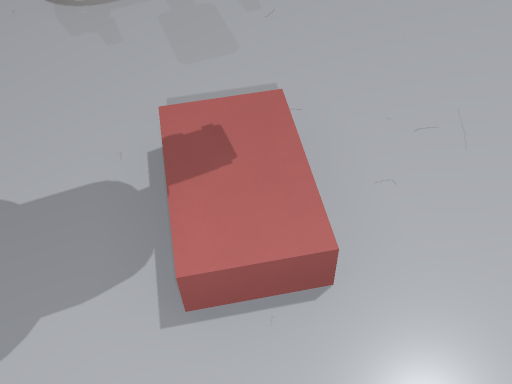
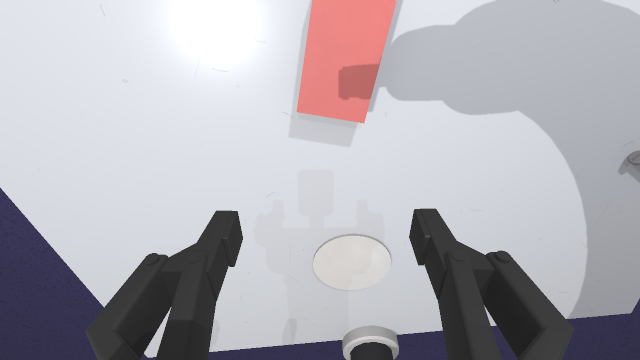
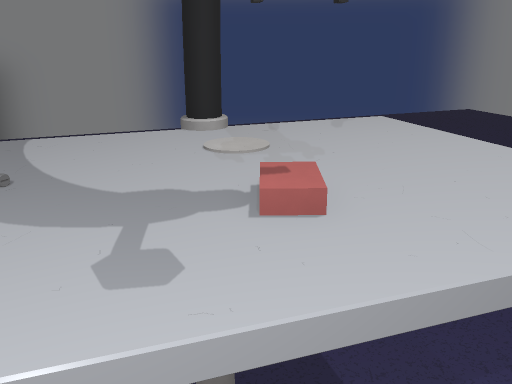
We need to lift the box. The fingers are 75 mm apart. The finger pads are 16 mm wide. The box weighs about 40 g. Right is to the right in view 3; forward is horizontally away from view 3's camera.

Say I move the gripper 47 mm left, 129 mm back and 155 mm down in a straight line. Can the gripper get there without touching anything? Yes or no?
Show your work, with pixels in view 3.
Path of the gripper's tip: (299, 2) to (251, 194)
Height above the table: 190 mm to 36 mm
Nothing is in the way.
Answer: Yes
